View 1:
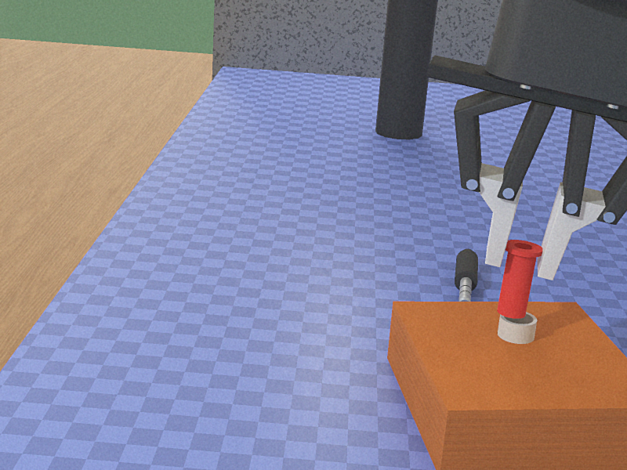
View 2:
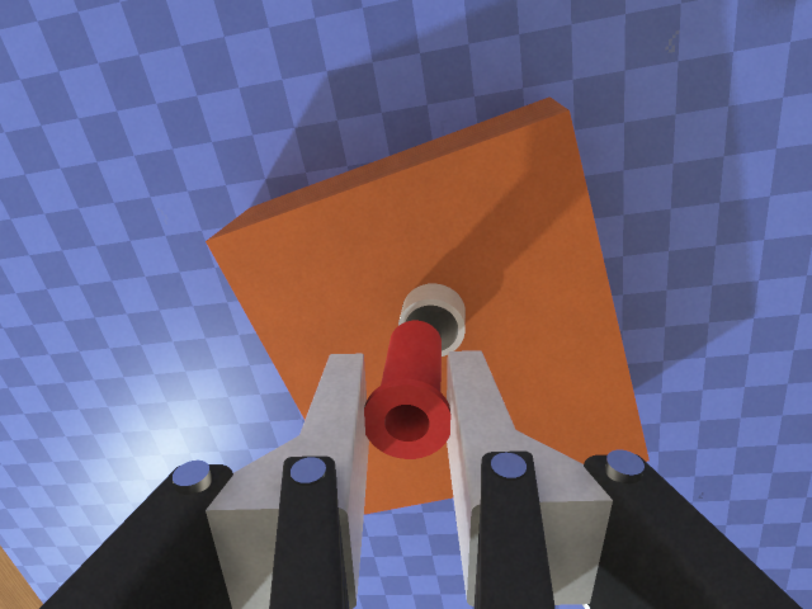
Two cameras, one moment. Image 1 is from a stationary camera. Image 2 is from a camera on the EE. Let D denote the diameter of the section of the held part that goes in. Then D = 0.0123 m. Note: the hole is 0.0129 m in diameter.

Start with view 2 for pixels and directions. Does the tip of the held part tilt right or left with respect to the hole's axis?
Left
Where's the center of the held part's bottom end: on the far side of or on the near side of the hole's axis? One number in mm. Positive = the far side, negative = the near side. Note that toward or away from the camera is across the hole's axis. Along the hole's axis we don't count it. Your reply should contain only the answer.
+2.9
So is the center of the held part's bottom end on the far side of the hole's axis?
Yes
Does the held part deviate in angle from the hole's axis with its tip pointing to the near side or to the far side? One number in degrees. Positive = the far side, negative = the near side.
+3
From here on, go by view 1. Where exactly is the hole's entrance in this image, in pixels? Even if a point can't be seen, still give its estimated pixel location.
(518, 317)
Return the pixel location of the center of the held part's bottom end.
(511, 312)
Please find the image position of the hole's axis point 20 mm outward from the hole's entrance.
(524, 275)
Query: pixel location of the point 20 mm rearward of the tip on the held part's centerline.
(519, 269)
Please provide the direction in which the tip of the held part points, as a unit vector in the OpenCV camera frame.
[-0.11, 0.94, 0.31]
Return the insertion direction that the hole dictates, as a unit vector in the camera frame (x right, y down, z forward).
[-0.07, 0.93, 0.35]
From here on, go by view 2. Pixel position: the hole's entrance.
(431, 329)
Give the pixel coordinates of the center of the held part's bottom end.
(415, 343)
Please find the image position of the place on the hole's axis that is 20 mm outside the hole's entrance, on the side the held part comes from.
(425, 376)
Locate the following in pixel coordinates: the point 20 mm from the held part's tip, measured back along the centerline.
(410, 390)
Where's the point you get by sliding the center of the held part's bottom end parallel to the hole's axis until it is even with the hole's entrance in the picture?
(416, 337)
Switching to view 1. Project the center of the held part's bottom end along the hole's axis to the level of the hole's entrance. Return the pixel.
(510, 318)
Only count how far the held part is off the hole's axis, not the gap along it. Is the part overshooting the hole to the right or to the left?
left
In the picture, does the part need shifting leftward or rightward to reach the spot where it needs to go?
It needs shifting rightward.
